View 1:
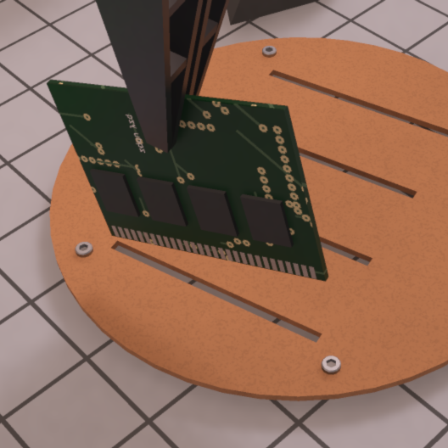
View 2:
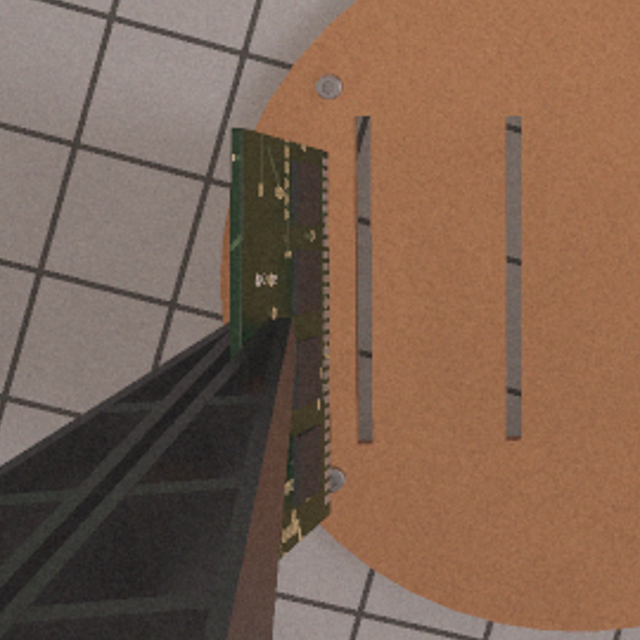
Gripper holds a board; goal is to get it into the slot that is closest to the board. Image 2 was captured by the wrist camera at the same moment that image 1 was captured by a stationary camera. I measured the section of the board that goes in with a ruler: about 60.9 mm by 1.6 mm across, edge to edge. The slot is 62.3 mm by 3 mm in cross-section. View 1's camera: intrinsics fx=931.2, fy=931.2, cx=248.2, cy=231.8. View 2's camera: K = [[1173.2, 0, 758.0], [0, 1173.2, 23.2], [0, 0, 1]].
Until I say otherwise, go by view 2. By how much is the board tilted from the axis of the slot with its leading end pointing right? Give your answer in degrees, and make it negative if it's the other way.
-1
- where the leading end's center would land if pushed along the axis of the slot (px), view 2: (351, 300)
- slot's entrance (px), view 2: (363, 281)
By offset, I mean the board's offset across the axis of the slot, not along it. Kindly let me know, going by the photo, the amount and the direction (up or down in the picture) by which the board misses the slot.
Down, 3.5 mm
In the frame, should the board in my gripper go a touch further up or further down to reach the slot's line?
up
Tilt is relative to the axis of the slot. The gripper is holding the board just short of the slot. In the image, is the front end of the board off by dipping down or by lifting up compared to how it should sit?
down
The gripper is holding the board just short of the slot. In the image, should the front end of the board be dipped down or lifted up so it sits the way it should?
up
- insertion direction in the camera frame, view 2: [-0.09, -0.05, 1.00]
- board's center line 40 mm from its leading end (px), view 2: (250, 349)
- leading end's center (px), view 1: (213, 255)
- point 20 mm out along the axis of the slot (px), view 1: (205, 236)
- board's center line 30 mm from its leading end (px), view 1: (179, 155)
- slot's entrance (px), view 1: (211, 288)
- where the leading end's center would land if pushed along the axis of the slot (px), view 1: (218, 300)
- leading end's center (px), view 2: (324, 328)
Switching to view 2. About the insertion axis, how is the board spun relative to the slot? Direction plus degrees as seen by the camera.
CCW 3°
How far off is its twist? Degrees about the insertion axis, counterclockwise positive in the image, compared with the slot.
+3
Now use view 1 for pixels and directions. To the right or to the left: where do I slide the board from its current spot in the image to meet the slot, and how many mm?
To the left, 1.4 mm
